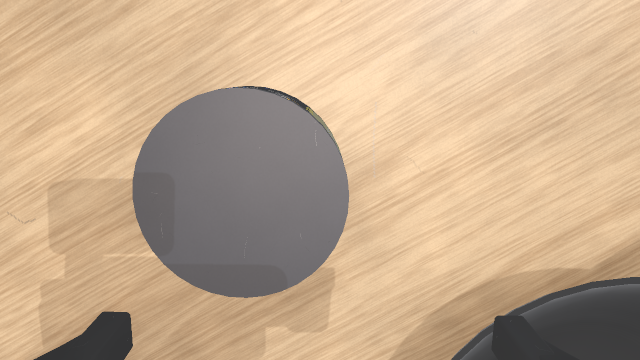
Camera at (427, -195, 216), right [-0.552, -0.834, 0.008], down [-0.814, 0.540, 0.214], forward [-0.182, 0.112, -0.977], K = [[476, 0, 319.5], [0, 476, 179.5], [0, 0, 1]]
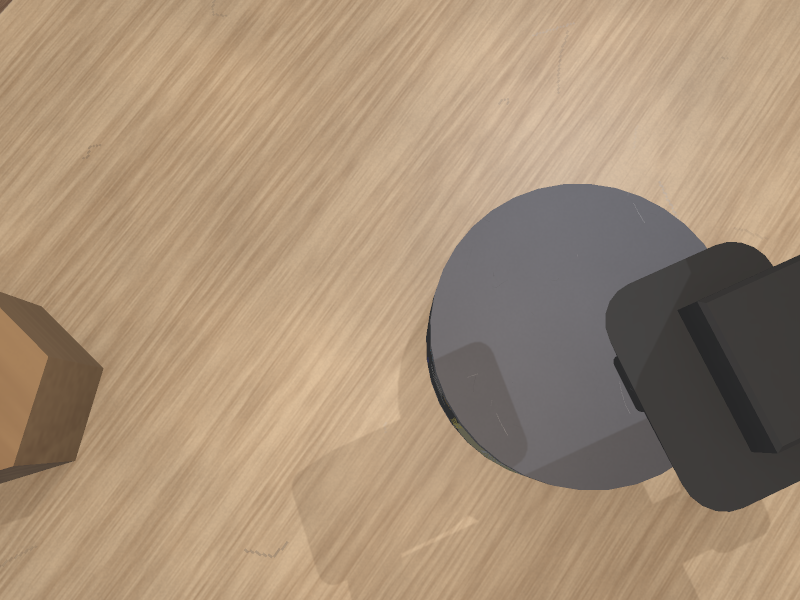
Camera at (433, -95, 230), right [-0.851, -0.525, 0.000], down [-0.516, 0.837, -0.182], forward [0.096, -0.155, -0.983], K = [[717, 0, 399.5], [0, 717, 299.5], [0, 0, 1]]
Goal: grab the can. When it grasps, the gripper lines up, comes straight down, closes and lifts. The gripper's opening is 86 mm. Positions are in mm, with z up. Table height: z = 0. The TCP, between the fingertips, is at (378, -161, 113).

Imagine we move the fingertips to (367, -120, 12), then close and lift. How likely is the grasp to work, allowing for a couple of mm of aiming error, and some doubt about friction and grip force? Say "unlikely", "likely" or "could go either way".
unlikely

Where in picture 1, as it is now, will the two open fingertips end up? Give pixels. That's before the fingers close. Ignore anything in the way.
(158, 277) and (345, 279)
